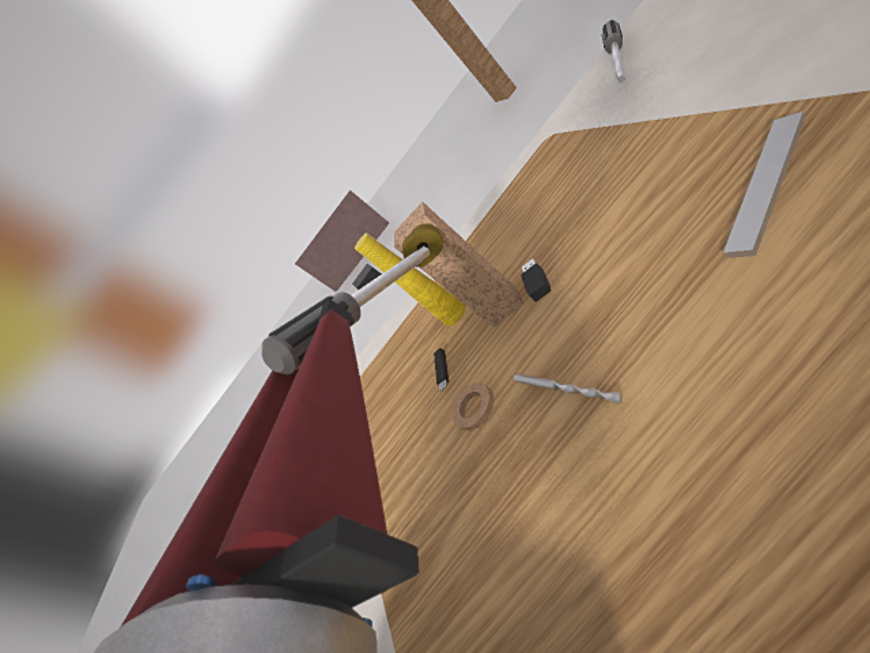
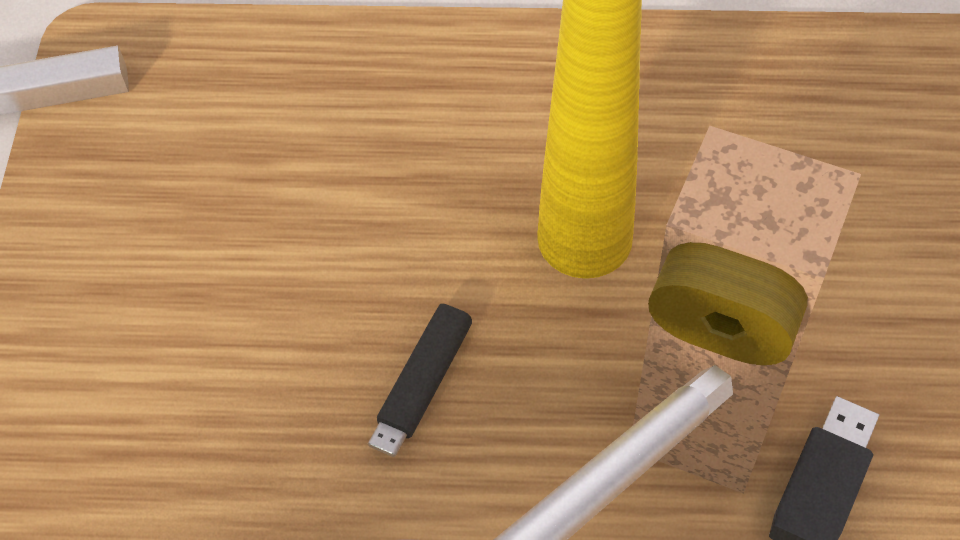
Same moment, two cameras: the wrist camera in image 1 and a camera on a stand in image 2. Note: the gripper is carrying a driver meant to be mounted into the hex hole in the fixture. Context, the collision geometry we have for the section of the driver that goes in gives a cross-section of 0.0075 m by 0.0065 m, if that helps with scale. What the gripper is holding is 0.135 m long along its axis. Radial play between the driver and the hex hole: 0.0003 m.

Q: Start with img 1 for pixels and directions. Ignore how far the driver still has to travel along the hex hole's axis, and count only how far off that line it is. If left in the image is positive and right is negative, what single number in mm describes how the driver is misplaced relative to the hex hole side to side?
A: -1.2 mm
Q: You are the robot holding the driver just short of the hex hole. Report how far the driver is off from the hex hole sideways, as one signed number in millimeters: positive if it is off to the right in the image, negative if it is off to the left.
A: +1.2 mm
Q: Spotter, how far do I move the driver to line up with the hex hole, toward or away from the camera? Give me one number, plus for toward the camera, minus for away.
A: -3.2 mm
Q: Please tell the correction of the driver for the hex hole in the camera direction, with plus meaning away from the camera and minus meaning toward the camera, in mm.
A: +3.2 mm
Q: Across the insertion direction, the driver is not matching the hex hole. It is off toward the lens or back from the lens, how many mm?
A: Toward the lens, 3.2 mm.
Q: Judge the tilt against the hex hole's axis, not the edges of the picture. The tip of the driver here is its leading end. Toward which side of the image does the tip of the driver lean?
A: Right
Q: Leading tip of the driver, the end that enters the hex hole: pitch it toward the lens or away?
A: Toward the lens
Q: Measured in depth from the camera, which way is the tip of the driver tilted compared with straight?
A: Away from the camera
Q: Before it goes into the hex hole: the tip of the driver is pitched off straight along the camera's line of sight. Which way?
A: Away from the lens
